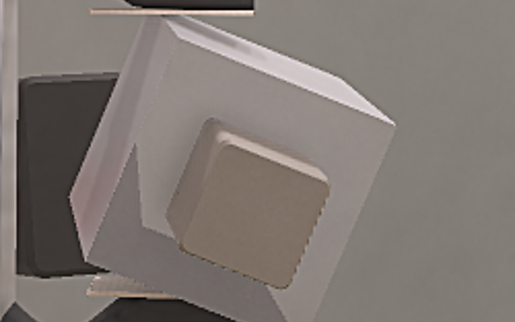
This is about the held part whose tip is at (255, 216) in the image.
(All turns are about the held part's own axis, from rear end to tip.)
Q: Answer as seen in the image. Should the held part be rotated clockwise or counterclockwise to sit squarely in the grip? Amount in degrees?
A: 22° counterclockwise
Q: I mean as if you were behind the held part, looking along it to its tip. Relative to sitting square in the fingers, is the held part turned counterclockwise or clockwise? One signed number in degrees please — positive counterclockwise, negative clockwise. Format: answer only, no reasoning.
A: 22
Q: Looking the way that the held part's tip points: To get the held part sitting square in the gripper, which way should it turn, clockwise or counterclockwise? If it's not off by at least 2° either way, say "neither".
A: Clockwise
